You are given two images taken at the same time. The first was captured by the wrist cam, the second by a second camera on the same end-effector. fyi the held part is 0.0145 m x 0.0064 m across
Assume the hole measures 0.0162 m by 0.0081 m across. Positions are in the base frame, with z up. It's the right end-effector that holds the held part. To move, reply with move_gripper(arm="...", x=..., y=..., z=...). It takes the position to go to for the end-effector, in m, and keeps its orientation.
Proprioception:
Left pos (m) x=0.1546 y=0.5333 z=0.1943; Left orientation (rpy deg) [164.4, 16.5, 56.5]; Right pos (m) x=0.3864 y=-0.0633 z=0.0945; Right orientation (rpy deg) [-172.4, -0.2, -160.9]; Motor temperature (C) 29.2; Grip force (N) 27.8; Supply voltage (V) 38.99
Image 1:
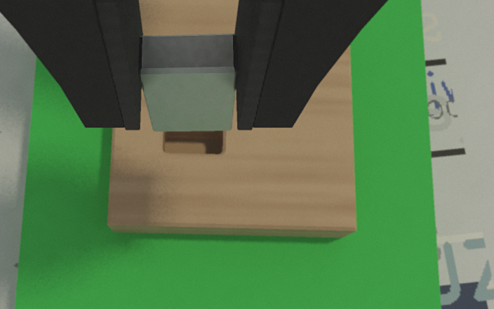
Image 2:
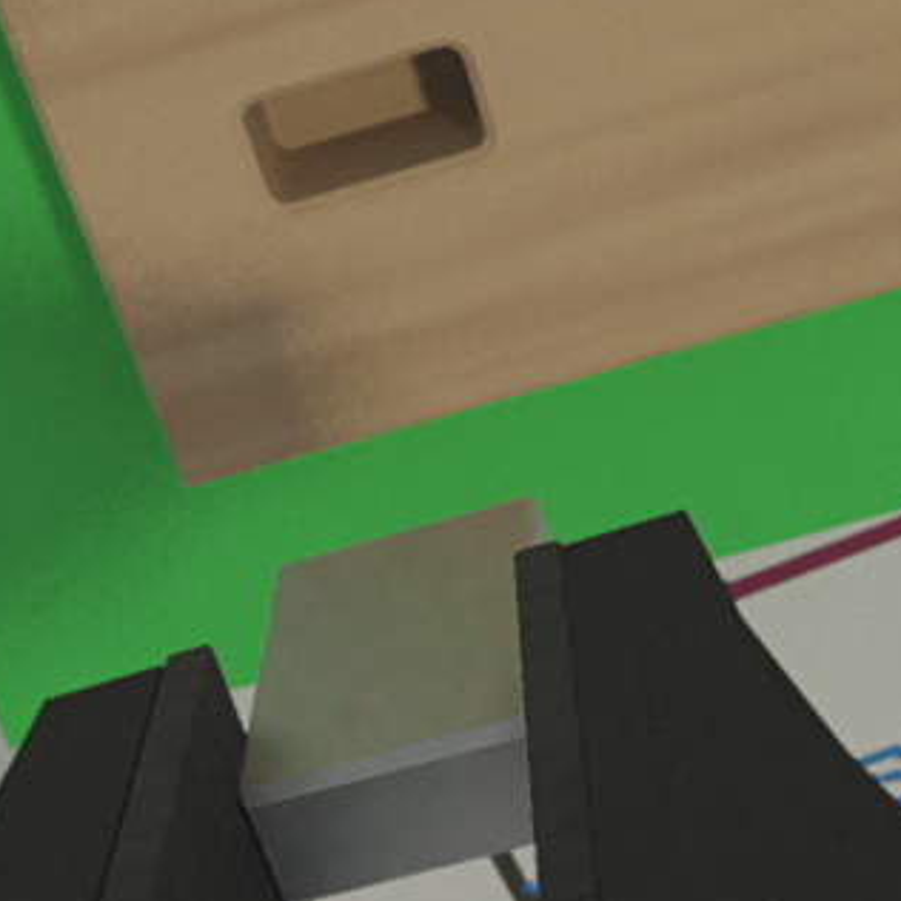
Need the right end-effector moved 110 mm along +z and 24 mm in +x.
move_gripper(arm="right", x=0.4104, y=-0.0633, z=0.2045)
